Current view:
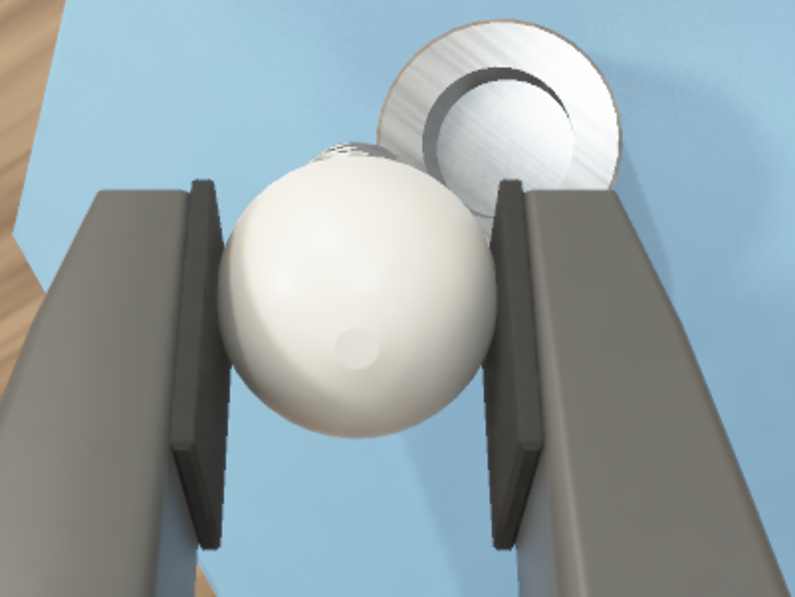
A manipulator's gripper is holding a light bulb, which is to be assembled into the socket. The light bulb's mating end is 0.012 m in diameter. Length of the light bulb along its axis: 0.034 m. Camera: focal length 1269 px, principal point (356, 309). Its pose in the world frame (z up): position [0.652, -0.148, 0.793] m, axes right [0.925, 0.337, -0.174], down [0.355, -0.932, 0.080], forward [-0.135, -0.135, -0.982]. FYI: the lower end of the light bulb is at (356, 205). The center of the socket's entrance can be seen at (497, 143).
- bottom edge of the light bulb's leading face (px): (356, 267)
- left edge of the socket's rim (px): (422, 143)
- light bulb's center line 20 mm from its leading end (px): (356, 276)
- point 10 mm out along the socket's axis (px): (489, 137)
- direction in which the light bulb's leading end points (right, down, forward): [0.00, -0.34, 0.94]
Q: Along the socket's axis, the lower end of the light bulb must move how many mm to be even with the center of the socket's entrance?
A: Hard to tell when looking along the axis: about 0 to 5 mm. A side view would settle it.
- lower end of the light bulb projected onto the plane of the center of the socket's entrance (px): (363, 205)
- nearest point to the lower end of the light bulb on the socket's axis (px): (494, 141)
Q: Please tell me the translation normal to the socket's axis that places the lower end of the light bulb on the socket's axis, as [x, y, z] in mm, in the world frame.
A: [9.4, 9.3, 0.0]
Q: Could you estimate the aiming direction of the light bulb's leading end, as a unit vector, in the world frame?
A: [-0.25, 0.19, -0.95]
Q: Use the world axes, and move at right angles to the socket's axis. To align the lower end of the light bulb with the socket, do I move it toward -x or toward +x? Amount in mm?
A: +x, 9.4 mm
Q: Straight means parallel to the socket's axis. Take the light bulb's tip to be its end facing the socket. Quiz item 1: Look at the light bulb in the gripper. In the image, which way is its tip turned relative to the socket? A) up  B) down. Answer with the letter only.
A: A
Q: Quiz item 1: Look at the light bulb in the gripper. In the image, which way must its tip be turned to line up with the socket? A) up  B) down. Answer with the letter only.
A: B
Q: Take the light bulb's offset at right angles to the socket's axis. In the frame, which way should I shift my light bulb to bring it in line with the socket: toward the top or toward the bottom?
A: top
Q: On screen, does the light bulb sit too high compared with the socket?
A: No
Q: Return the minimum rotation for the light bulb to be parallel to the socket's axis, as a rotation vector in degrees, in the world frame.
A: [-11, -14, 0]
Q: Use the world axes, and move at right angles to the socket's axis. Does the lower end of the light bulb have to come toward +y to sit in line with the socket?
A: yes
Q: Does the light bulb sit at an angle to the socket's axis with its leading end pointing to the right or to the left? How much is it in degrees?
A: left, 10 degrees
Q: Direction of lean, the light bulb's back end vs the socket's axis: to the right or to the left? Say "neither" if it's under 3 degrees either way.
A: right
